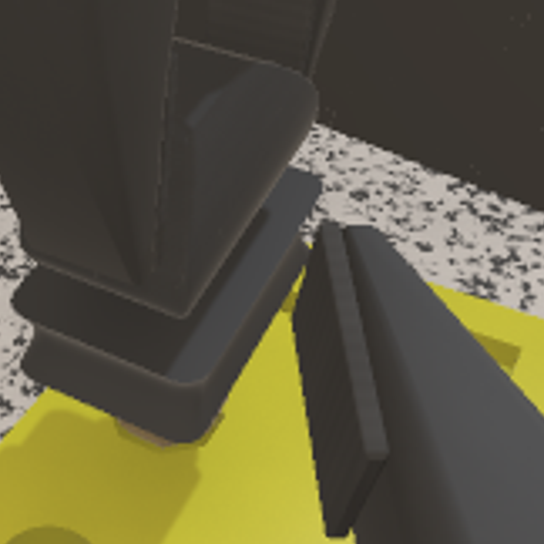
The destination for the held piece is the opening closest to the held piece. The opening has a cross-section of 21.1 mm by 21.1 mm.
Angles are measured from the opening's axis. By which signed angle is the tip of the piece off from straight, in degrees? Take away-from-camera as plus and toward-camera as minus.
+8°

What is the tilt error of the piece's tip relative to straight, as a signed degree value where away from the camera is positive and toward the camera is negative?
+8°

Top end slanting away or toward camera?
toward

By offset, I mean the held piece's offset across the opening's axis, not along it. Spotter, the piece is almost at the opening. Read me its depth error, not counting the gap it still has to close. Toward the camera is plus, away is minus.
+5 mm

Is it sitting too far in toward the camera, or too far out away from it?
Too far in toward the camera

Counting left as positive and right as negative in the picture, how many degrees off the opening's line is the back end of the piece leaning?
2°

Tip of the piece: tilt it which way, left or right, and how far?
2° to the left

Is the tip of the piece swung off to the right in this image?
Yes.
